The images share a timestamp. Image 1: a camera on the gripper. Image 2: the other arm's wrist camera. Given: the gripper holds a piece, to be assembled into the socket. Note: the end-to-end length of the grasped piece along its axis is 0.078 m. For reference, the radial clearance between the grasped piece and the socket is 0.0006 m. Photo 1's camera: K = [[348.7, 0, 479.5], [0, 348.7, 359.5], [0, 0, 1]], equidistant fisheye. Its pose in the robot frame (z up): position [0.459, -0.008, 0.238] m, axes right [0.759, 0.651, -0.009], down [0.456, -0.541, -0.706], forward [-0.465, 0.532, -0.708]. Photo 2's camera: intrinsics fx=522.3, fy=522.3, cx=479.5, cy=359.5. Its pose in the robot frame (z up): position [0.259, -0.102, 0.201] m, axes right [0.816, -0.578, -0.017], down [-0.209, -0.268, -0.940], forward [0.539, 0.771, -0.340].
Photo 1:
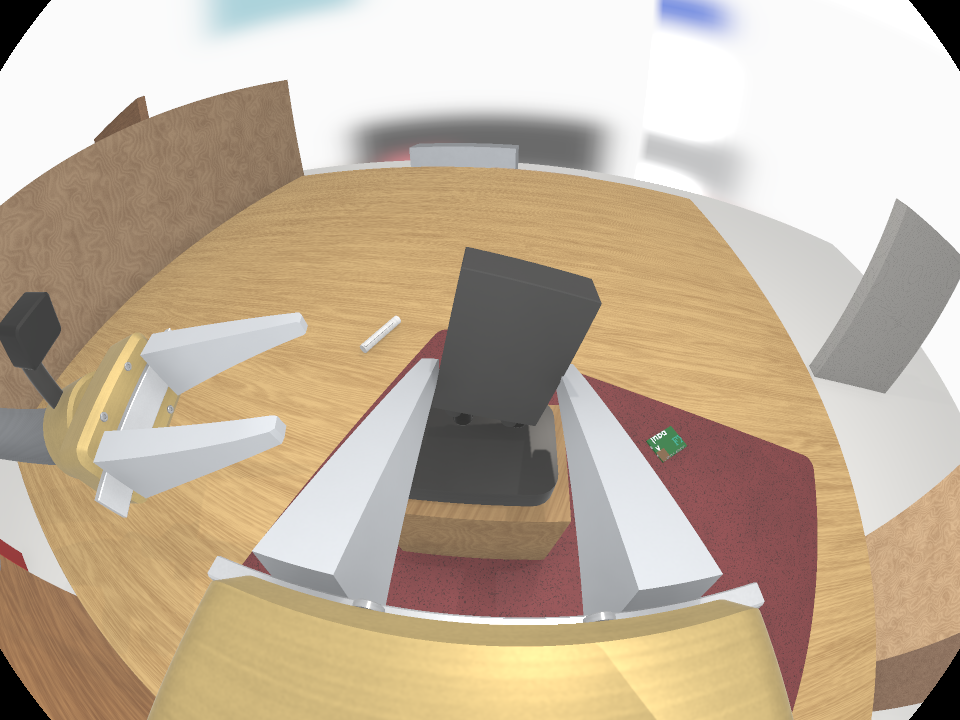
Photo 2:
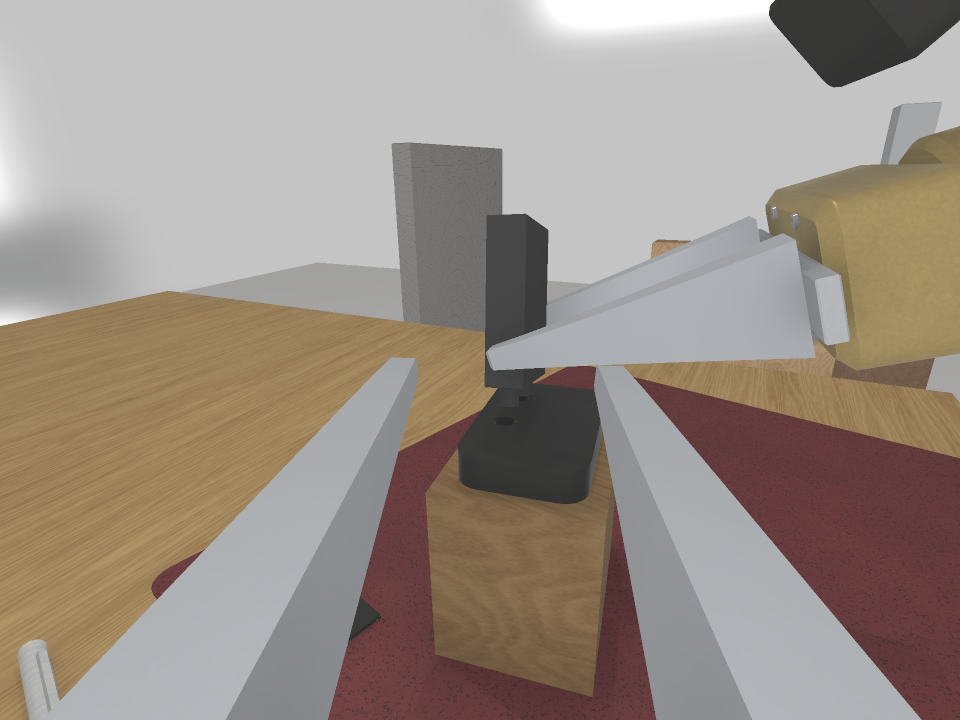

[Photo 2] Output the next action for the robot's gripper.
Tilt the piece's top 13.3° closer to the camera, pivoting on its tip. Shift the piece 2 mm left and 5 mm farther from the camera. Then slide it straight in.

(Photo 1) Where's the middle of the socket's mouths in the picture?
(490, 418)

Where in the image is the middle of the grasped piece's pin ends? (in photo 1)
(480, 416)

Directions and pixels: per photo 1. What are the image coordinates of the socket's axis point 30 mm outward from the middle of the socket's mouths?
(490, 377)

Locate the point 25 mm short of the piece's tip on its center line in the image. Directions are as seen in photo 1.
(493, 380)

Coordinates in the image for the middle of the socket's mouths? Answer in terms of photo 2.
(512, 408)

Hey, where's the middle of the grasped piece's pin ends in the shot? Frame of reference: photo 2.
(516, 400)

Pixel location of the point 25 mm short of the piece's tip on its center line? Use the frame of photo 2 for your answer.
(518, 345)

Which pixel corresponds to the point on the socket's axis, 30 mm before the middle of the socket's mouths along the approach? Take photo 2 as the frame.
(512, 346)

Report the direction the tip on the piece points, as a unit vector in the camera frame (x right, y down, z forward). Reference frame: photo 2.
[-0.01, 0.99, 0.12]

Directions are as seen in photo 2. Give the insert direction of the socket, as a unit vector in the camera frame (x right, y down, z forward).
[0.02, 0.94, 0.34]

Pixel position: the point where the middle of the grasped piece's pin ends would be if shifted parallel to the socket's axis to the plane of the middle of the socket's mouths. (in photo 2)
(516, 412)

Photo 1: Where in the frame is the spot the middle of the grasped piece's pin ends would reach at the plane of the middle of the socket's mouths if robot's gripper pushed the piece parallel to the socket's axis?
(480, 423)

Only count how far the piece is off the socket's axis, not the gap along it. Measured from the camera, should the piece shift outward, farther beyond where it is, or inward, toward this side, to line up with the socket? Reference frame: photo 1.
Outward

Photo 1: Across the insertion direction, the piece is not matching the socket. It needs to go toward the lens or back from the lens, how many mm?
Back from the lens, 3 mm.
